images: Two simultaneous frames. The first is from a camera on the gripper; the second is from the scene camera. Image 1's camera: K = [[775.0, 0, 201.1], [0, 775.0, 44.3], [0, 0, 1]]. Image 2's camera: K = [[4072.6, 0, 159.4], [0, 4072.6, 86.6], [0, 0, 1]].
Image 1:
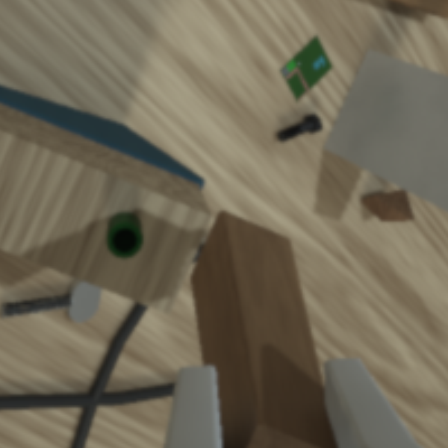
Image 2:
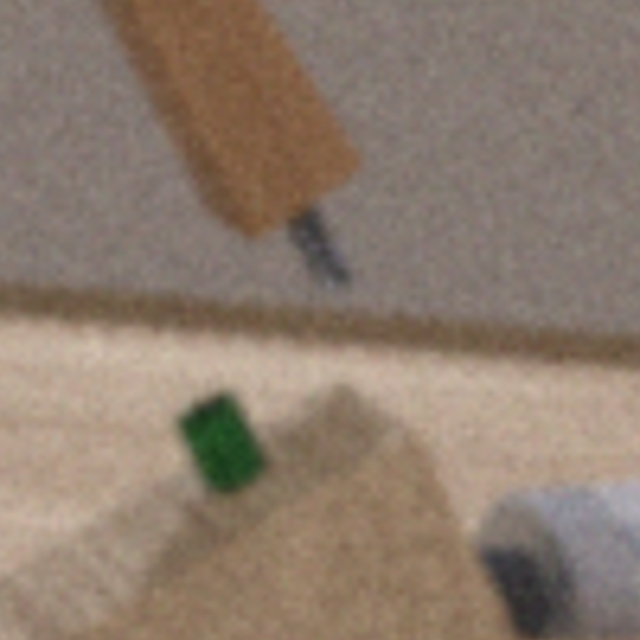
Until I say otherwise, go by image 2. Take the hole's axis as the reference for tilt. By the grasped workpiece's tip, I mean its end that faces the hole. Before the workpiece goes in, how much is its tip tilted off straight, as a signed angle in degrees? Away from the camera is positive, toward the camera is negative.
+3°

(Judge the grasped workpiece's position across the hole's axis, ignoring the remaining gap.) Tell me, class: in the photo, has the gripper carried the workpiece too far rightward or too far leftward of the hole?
It has carried it too far rightward.

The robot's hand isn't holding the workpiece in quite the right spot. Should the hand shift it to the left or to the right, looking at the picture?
It should shift it to the left.

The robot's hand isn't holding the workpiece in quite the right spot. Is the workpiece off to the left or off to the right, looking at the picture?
It's off to the right.

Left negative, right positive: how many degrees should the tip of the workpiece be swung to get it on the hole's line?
-4°

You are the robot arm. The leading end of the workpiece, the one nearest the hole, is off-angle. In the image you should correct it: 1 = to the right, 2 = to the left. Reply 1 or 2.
2

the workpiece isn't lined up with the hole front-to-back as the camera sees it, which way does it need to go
forward, toward the camera

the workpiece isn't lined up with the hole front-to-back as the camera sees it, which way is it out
back, away from the camera

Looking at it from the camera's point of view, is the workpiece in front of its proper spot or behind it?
behind
